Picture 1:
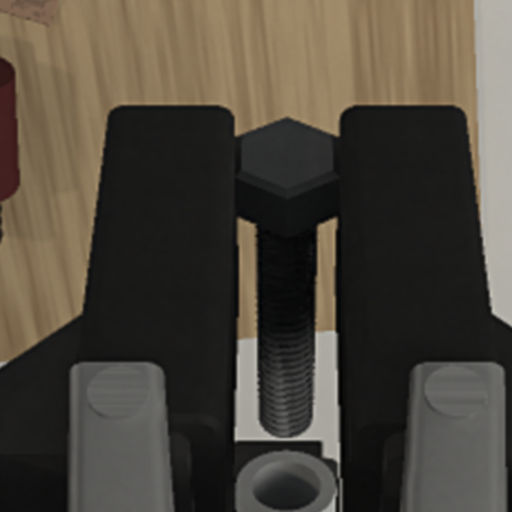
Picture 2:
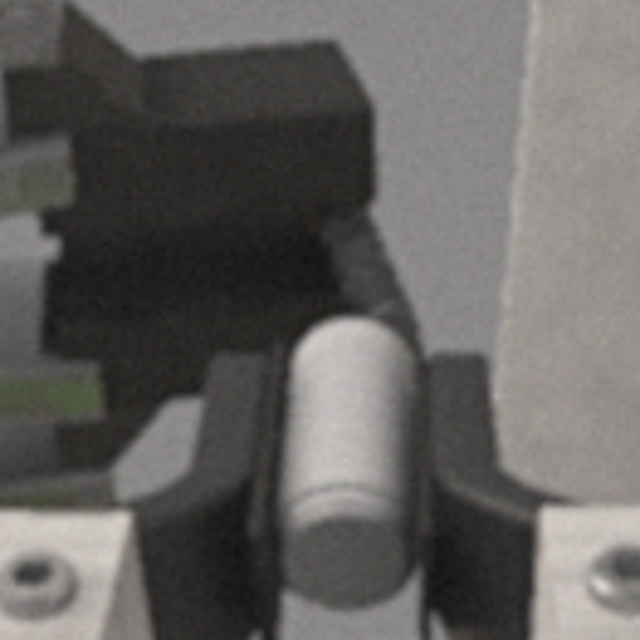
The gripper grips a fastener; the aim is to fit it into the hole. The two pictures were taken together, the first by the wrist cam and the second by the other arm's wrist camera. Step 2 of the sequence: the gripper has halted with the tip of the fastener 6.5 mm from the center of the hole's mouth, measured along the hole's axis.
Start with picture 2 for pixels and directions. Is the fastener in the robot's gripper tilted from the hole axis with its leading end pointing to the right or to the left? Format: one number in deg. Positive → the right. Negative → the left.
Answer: +11
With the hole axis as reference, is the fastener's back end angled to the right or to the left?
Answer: left
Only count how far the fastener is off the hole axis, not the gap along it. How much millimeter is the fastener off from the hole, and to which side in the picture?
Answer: 3.4 mm to the right
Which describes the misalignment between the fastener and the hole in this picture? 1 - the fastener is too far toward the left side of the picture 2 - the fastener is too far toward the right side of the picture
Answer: 2
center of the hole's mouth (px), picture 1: (286, 485)
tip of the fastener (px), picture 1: (285, 417)
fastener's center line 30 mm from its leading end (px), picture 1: (286, 220)
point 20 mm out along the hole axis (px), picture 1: (286, 338)
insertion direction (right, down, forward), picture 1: [0.00, 0.86, 0.51]
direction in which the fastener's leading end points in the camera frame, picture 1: [0.00, 0.74, 0.67]
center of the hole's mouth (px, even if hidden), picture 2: (353, 372)
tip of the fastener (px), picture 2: (392, 336)
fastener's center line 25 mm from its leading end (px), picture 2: (346, 225)
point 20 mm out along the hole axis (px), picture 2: (358, 271)
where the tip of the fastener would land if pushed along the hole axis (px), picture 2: (392, 372)
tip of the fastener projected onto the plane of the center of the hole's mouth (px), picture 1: (285, 463)
